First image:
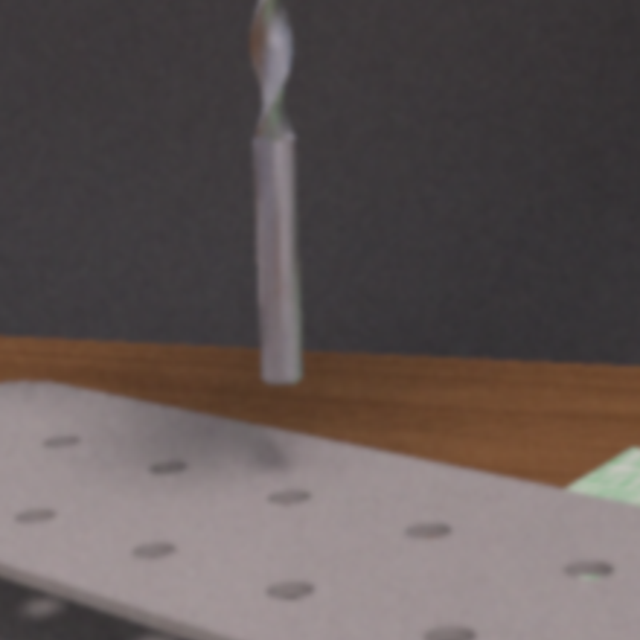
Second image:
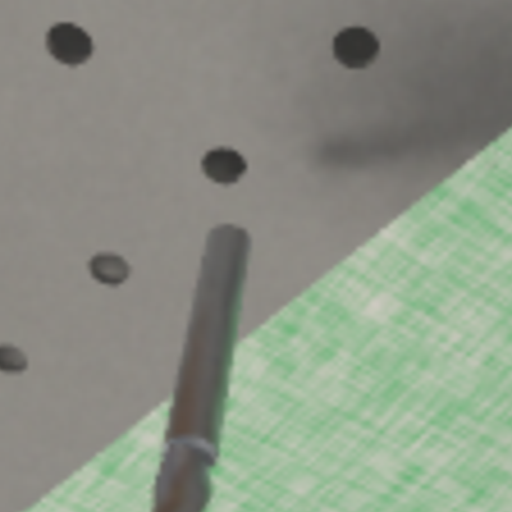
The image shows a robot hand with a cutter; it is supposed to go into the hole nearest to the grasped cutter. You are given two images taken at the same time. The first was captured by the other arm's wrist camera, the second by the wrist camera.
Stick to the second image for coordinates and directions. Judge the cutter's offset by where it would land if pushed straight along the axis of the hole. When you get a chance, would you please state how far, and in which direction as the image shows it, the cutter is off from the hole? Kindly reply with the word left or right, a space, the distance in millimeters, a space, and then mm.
right 2.4 mm
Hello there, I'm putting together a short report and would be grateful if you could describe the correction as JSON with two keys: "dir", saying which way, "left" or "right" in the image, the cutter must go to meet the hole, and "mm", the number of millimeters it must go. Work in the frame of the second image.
{"dir": "left", "mm": 2.4}
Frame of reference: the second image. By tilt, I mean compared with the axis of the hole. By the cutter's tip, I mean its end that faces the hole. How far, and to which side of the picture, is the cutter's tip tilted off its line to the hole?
2° to the left
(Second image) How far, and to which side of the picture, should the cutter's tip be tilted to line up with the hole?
2° to the right
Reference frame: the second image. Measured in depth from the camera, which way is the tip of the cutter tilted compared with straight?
Toward the camera
